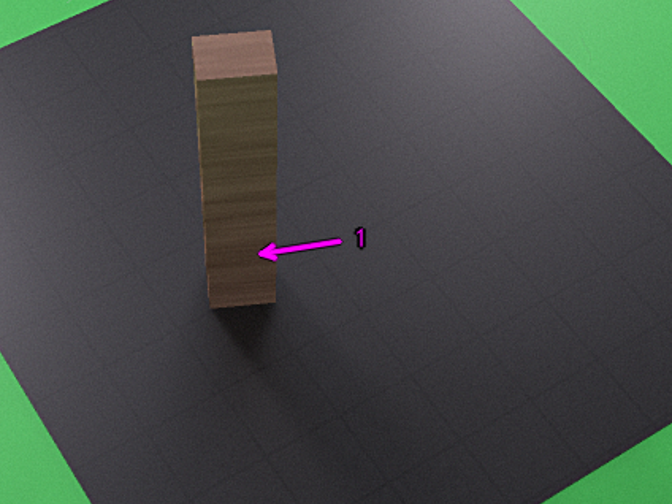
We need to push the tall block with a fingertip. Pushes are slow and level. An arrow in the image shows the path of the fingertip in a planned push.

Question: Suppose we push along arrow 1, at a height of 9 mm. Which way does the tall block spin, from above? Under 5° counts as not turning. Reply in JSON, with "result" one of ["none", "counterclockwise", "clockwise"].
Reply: {"result": "counterclockwise"}
